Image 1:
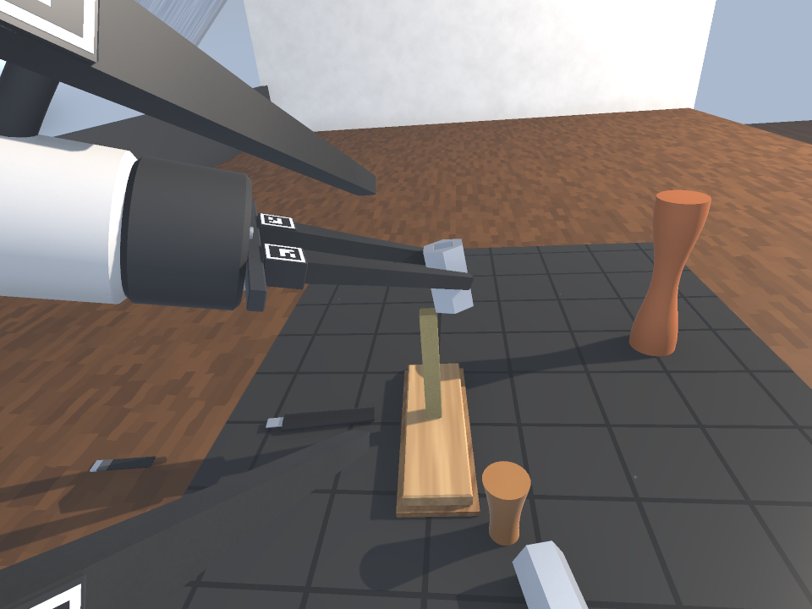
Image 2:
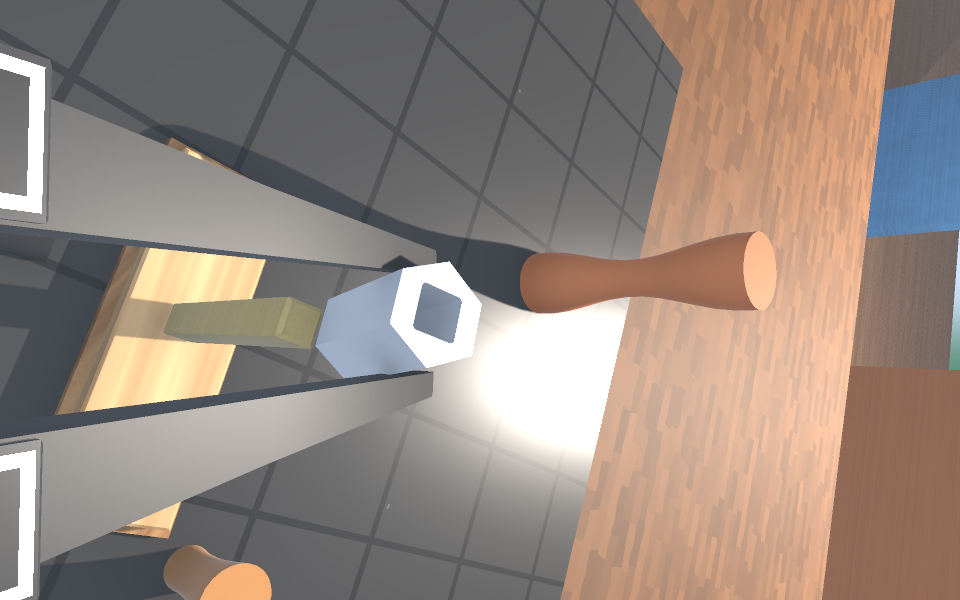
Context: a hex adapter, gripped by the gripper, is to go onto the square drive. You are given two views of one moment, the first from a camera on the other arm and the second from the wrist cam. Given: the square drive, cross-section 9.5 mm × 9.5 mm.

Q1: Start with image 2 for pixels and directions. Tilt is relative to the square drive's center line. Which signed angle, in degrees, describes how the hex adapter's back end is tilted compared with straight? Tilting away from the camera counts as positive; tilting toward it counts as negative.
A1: -6°
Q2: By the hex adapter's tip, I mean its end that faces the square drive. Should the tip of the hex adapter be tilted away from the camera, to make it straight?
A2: No
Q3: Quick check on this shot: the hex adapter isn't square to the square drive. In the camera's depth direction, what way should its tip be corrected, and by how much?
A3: Toward the camera, 6°
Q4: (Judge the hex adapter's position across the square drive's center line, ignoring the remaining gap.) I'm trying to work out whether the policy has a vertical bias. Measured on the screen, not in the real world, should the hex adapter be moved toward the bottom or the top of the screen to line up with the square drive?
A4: Top
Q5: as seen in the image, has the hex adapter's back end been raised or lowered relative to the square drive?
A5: it's been raised.
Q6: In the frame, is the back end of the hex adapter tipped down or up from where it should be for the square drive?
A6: up
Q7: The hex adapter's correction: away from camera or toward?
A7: Toward the camera.
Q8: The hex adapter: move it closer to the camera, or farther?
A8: Closer
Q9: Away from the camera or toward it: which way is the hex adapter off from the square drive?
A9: away
